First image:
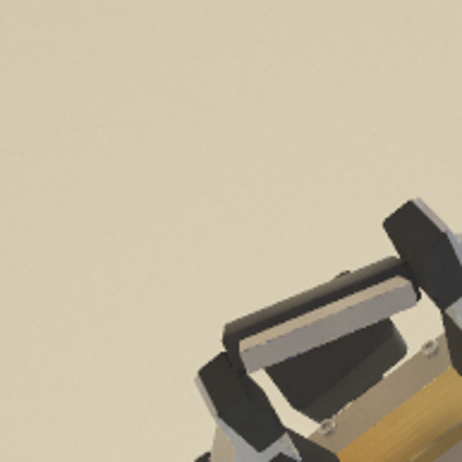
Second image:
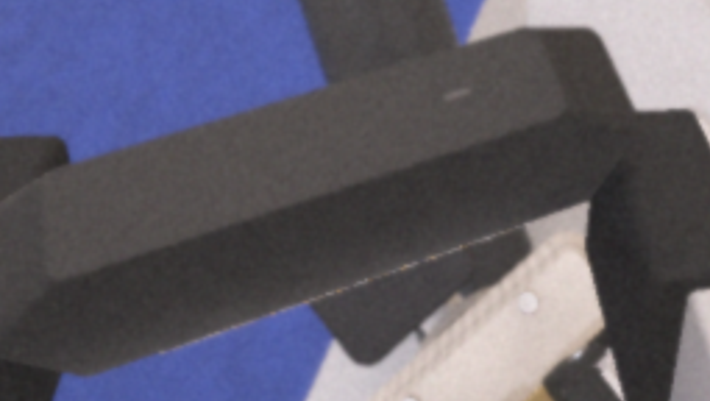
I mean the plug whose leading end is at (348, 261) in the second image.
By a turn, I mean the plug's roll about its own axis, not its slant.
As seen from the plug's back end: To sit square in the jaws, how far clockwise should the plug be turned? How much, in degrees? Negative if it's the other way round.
16

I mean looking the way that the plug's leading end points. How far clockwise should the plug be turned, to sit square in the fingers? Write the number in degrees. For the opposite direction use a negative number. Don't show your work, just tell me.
16

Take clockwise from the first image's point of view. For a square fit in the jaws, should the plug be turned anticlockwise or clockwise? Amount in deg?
Anticlockwise, 16°

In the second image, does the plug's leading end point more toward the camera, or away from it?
Away
